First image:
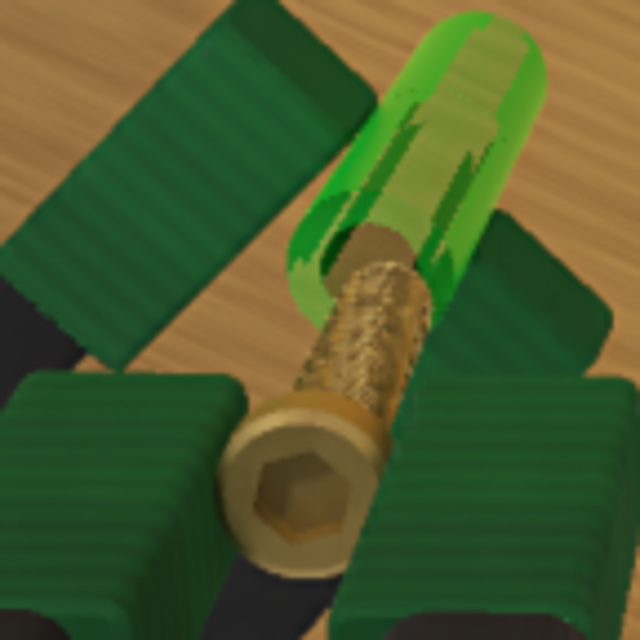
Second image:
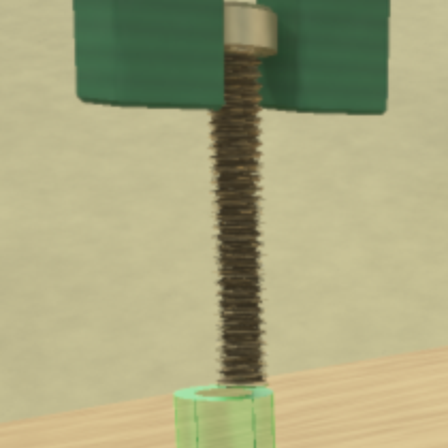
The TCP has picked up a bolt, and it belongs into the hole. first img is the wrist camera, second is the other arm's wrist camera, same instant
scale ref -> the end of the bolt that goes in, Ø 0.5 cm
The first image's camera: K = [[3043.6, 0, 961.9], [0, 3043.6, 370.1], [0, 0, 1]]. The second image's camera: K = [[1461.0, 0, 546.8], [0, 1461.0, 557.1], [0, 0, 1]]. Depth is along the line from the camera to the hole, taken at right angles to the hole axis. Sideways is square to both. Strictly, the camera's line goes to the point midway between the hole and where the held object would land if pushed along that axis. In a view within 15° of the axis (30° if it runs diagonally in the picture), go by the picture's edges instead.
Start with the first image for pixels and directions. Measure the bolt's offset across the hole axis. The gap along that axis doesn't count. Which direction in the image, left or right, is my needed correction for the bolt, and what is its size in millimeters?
Left, 1.7 mm

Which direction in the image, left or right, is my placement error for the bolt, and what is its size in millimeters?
Right, 1.7 mm

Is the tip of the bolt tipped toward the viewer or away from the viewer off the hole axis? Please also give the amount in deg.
away, 5°

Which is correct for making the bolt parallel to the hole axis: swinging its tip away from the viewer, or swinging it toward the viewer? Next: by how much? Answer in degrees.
toward, 5°

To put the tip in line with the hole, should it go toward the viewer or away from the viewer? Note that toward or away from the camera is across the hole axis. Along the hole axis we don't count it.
toward

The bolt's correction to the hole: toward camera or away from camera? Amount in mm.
Toward camera, 1.0 mm.

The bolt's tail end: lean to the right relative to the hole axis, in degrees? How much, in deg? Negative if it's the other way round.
1

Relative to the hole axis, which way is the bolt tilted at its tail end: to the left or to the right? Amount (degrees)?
right, 1°
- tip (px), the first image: (387, 304)
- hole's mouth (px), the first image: (370, 270)
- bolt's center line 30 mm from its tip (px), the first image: (311, 477)
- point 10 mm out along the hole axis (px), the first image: (335, 331)
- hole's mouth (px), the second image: (223, 392)
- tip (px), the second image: (242, 386)
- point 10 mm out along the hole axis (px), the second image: (218, 282)
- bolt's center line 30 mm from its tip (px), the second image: (232, 42)
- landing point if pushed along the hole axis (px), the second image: (243, 393)
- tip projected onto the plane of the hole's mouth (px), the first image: (389, 300)

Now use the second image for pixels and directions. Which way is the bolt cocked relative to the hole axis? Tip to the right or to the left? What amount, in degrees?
left, 1°

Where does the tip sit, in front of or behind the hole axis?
in front
